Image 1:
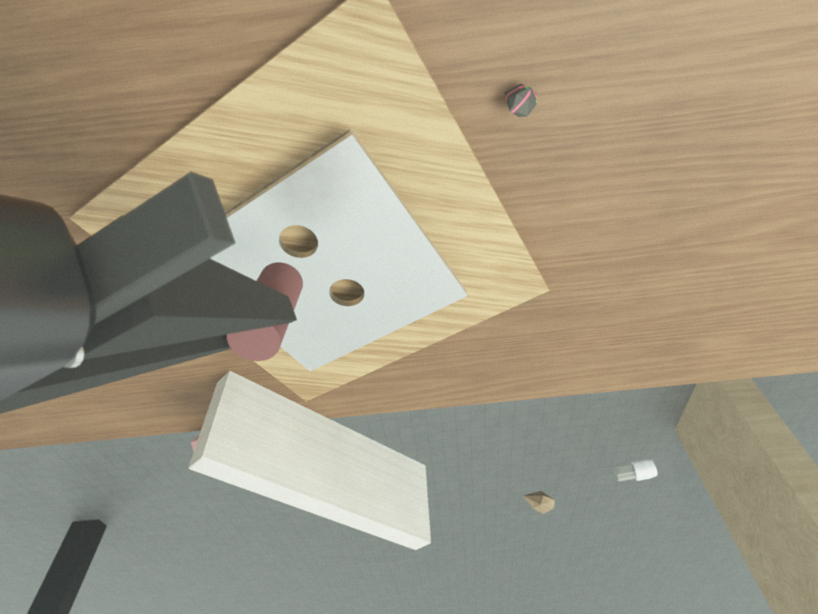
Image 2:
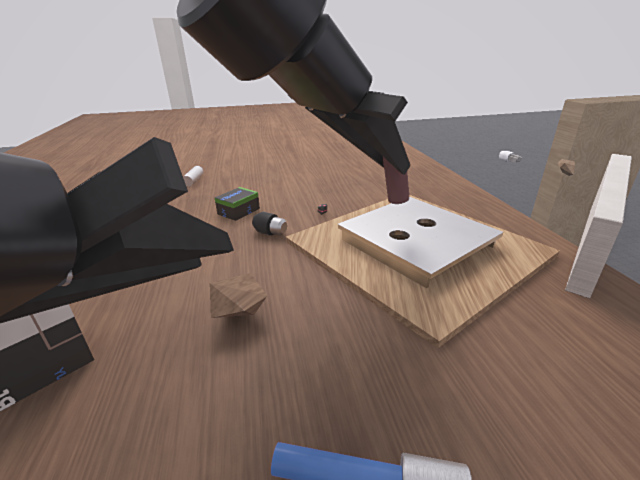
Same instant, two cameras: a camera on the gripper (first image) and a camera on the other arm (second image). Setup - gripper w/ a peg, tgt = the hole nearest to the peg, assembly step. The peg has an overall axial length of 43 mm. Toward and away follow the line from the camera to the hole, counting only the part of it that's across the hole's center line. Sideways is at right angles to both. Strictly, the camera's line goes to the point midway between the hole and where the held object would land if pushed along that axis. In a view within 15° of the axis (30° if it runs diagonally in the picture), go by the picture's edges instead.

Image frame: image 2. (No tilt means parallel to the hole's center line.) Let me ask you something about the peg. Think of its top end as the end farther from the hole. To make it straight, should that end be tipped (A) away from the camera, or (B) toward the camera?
A
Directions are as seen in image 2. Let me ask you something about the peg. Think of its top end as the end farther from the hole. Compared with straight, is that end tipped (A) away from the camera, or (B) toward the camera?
B
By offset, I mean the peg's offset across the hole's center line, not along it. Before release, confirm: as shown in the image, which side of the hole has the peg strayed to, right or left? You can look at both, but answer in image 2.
Left
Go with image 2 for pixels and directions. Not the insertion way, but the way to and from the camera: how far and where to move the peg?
3 mm farther from the camera
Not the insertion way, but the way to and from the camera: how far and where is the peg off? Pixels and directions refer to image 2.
3 mm too close to the camera
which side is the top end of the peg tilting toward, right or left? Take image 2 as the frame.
left
